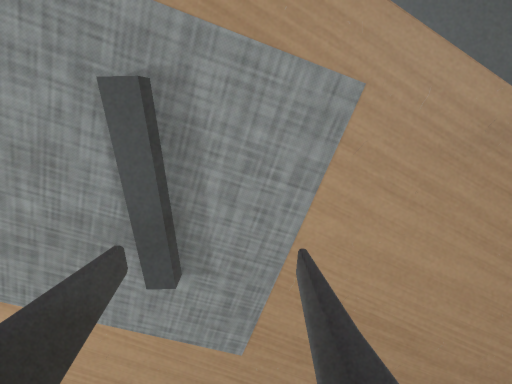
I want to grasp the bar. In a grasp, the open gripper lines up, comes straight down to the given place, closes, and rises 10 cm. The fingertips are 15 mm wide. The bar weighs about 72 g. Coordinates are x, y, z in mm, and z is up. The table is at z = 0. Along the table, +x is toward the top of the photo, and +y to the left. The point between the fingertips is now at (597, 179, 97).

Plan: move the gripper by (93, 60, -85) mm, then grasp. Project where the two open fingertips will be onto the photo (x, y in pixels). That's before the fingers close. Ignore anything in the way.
(67, 49) and (187, 53)

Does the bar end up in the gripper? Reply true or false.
false
